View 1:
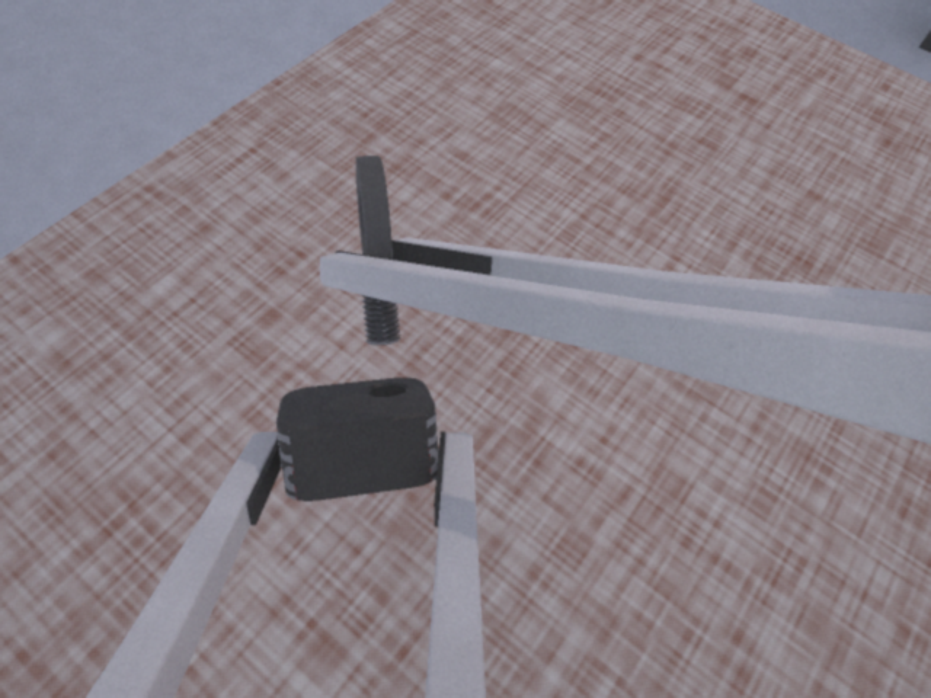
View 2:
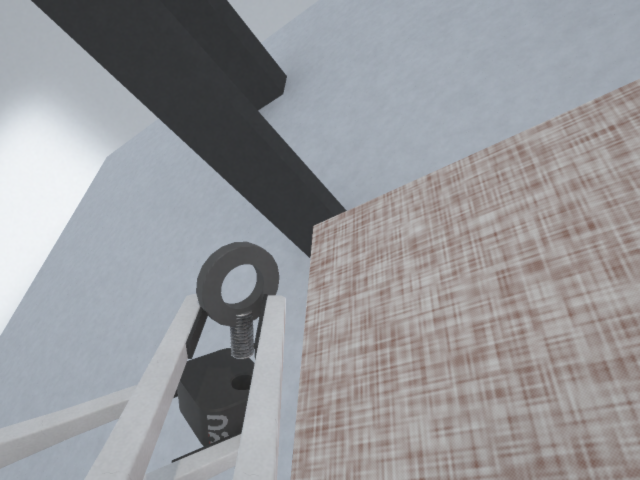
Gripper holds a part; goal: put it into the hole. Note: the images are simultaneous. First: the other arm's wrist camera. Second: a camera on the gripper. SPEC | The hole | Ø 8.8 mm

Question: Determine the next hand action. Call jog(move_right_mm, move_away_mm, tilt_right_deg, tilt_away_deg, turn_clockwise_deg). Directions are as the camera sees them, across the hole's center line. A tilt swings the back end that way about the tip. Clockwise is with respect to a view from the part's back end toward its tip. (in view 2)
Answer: jog(0.0, 0.0, 0, 0, 0)
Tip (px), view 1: (383, 341)
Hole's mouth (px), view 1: (387, 389)
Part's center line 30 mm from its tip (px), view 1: (371, 201)
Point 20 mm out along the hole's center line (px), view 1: (380, 302)
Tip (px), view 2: (242, 353)
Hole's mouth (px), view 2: (243, 381)
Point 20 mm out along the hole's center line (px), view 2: (241, 330)
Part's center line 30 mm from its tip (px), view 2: (239, 271)
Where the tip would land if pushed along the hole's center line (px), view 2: (243, 381)
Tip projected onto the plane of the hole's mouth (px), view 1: (387, 389)
